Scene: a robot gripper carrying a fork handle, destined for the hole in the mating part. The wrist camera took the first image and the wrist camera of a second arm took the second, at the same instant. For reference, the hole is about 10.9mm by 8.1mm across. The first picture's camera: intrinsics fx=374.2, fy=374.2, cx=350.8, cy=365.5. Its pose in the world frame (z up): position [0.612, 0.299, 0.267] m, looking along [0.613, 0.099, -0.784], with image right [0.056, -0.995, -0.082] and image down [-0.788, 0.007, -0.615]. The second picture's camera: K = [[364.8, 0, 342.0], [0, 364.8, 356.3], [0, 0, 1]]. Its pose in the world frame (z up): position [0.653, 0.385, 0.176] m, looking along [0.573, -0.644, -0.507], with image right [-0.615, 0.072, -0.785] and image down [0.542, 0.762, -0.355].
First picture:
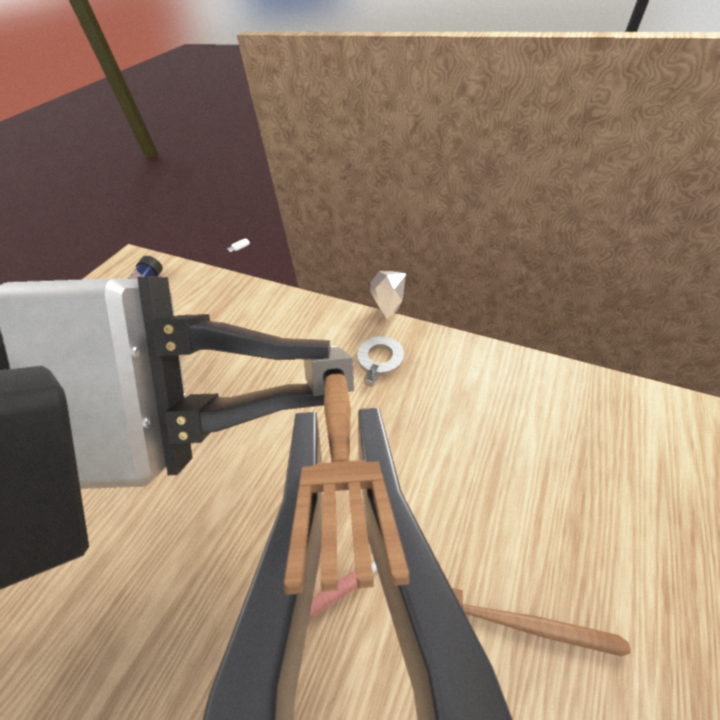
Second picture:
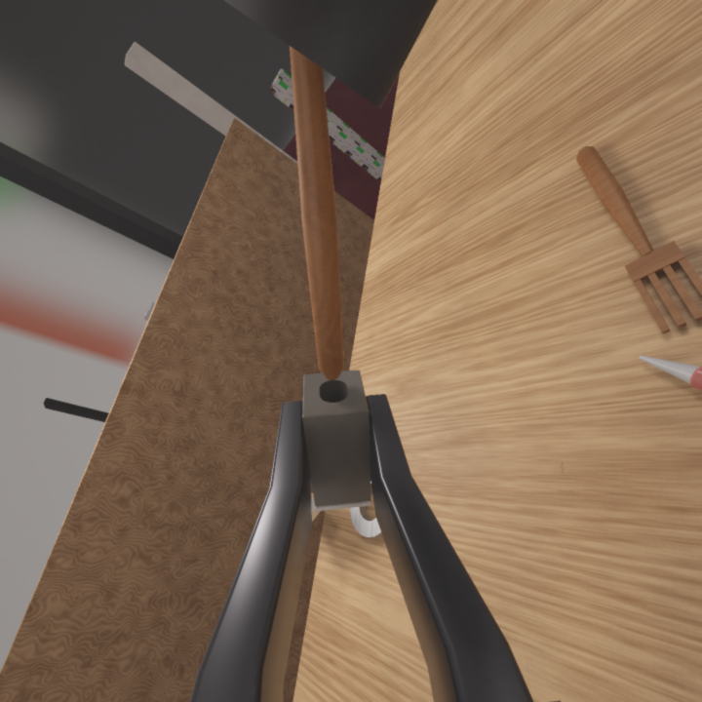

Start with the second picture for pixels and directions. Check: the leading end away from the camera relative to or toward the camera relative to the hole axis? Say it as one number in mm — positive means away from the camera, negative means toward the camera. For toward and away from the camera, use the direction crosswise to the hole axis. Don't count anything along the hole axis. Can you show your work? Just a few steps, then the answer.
The second picture: leading end at (331, 372), hole at (333, 390)
The first picture: leading end at (335, 379), hole at (333, 376)
Let g be the gap along the axis, d the offset away from the second picture's camera, and s the offset to the right in the second picture
s ≈ -0.1 mm
In the second picture it looks 5.0 mm out along the axis: 0.81 g + 0.58 d = 5.0
In the first picture it looks -0.1 mm across the axis (right is positive): 0.8 d - 0.6 s = -0.1
Solving: g = 6.3 mm, d = -0.2 mm
Final answer: -0.2

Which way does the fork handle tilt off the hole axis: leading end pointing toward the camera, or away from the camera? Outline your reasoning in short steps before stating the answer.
If it were straight, the fork handle would be seen about 57° from end-on
It's seen about 46° from end-on
Its tail end leans 57 - 46 = 11° toward the camera, so its leading end points away from the camera
Final answer: away

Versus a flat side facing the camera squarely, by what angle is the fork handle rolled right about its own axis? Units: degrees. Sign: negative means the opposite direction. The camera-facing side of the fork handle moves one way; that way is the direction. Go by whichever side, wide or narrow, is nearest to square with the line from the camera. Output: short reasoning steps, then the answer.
Across its leading end, its midline runs from (324, 373) to (339, 372)
Square to the camera, that would run from (324, 373) to (339, 372)
So it's rolled about 0°
Final answer: 0
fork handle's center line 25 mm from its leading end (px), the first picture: (336, 394)
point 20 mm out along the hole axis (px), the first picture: (342, 386)
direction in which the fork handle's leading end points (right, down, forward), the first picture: [-0.05, -0.21, 0.98]
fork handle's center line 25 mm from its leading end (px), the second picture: (325, 294)
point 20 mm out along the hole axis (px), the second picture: (328, 327)
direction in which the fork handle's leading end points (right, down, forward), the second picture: [0.04, 0.75, 0.66]
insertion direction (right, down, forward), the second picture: [0.05, 0.86, 0.51]
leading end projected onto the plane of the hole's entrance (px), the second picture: (333, 391)
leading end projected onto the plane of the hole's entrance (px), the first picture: (333, 376)

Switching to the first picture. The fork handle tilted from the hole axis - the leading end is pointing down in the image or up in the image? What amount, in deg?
0°
